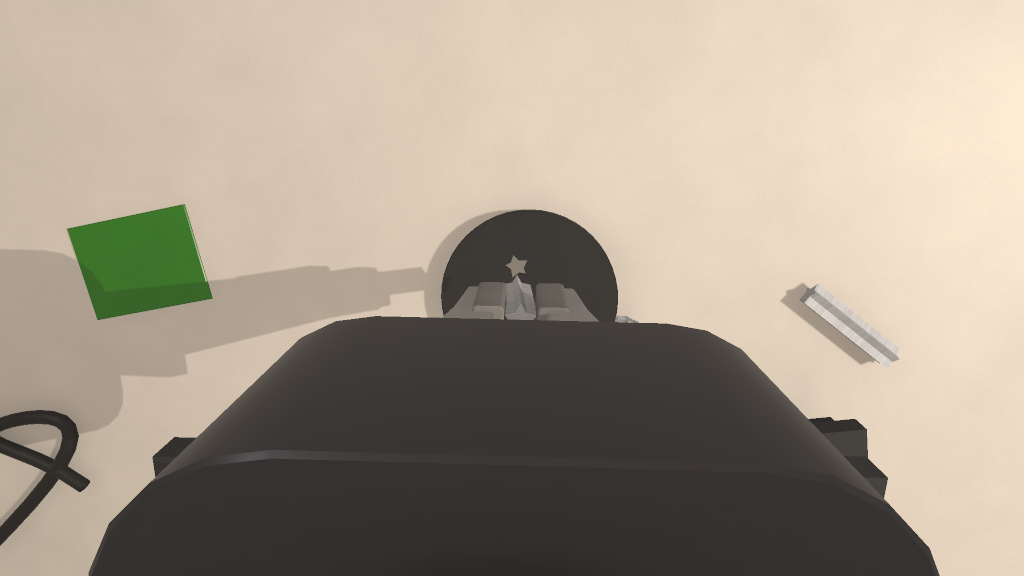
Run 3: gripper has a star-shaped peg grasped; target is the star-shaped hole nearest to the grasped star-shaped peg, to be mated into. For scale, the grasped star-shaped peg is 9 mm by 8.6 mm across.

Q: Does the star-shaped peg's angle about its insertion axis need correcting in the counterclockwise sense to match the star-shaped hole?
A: Yes.
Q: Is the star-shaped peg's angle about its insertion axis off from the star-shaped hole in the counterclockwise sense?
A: No.
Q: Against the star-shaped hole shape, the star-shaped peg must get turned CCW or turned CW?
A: CCW
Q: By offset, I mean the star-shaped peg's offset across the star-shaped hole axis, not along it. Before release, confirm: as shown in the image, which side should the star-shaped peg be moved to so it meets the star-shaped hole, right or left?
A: Left
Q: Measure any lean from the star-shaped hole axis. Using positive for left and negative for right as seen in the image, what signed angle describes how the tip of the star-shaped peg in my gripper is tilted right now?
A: 6°
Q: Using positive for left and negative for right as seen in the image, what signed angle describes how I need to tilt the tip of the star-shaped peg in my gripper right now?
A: -6°
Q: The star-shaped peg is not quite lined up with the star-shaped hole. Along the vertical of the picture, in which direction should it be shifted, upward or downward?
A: Upward
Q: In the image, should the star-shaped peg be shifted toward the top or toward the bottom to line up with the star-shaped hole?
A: Toward the top
